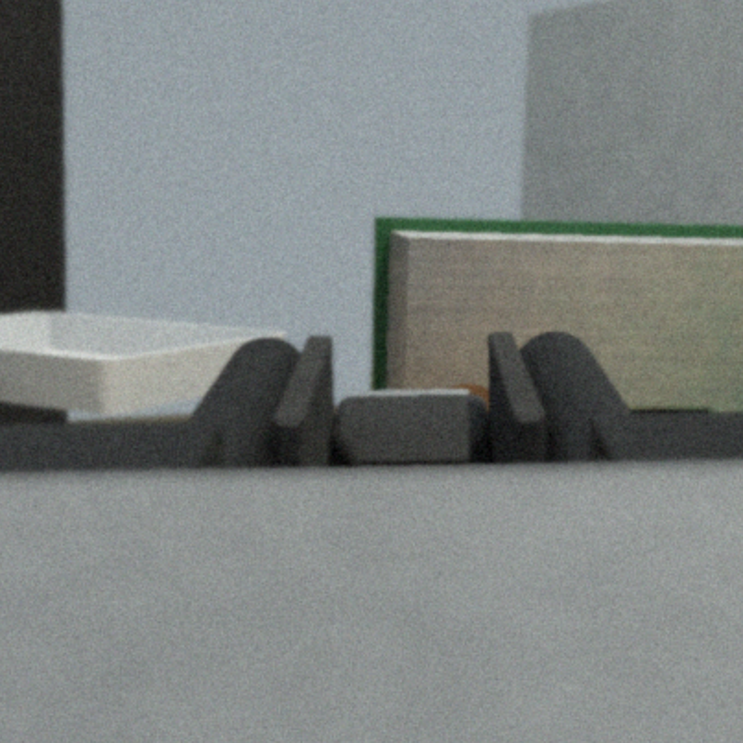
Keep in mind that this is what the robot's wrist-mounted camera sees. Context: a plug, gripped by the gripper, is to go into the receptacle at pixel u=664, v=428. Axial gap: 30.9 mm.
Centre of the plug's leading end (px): (412, 410)
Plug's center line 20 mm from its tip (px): (412, 459)
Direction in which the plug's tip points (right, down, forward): [0.01, -0.21, 0.98]
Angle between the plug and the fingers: 0 degrees
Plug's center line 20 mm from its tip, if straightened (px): (438, 446)
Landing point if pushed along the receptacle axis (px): (384, 370)
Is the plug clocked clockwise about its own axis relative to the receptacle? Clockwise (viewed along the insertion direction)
No
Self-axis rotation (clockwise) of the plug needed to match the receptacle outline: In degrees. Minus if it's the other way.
+3
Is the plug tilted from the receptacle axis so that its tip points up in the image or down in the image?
Up
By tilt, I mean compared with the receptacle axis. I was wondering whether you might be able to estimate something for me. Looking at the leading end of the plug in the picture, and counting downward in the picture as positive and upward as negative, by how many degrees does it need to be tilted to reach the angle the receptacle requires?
+3°
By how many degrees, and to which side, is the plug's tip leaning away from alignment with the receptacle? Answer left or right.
7 degrees, right
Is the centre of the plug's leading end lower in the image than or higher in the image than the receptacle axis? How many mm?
Higher, 8.4 mm
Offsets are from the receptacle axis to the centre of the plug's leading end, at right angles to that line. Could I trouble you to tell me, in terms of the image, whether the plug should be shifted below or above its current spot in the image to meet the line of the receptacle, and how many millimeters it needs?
Below, 8.4 mm
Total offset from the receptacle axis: 38.3 mm
